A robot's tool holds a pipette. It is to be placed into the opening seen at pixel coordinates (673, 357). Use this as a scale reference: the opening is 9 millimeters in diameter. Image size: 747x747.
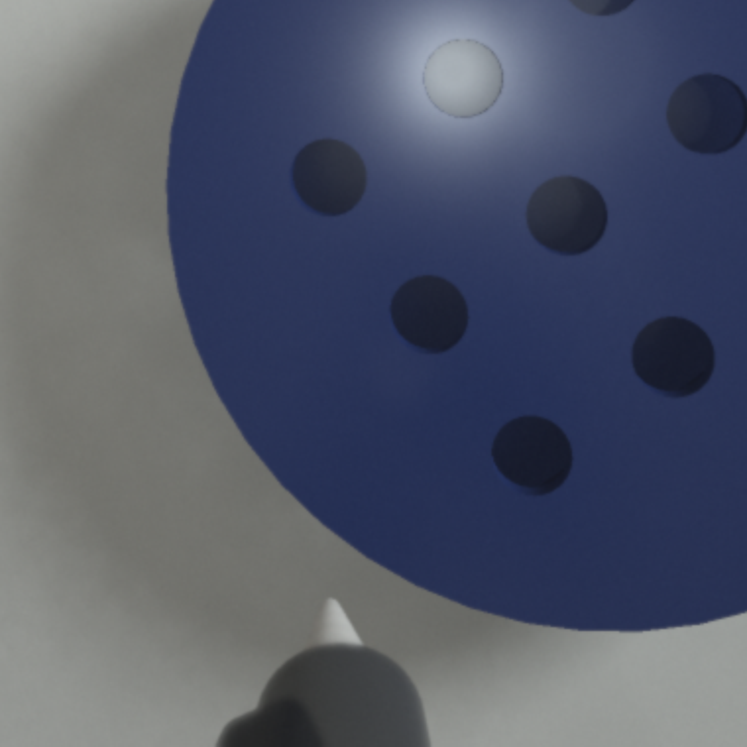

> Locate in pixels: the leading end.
(330, 608)

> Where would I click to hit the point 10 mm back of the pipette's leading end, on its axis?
(335, 672)

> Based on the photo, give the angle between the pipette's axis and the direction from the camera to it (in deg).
27

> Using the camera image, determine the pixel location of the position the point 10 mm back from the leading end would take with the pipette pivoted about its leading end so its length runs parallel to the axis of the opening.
(317, 662)

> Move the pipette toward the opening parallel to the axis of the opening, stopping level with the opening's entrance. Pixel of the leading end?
(362, 468)

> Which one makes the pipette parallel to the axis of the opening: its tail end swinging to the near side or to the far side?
Near side

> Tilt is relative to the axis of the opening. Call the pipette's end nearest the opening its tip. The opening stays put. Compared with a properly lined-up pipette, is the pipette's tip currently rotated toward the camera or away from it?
The tip is rotated 5° toward the camera.

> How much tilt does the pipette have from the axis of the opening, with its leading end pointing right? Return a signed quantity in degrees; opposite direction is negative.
-7

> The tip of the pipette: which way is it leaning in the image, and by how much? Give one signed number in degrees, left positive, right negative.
7°

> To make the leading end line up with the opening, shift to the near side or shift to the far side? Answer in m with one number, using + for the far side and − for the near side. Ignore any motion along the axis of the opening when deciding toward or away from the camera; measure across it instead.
-0.0076

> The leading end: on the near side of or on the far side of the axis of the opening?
Far side

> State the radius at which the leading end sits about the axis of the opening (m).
0.0373
